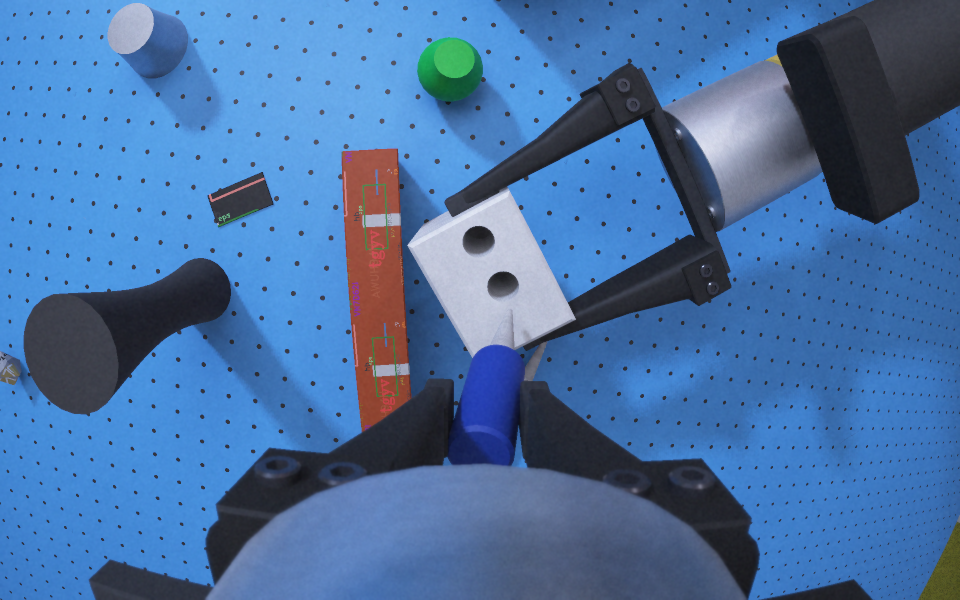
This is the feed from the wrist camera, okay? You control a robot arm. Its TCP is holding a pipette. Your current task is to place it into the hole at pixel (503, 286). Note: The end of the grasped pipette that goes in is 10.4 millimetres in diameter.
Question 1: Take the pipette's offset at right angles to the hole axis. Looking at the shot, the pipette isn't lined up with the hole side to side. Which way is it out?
Right
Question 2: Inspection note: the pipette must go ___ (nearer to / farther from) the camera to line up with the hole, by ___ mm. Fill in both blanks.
Nearer to, 7.3 mm
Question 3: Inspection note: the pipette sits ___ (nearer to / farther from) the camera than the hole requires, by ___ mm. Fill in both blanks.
Farther from, 7.3 mm
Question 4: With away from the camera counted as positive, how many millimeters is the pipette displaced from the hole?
7.3 mm
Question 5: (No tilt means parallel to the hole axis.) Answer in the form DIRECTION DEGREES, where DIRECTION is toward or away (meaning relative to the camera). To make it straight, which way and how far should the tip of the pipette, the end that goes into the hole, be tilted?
away 6
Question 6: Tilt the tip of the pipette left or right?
Left
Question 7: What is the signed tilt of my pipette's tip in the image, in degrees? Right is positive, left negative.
8°
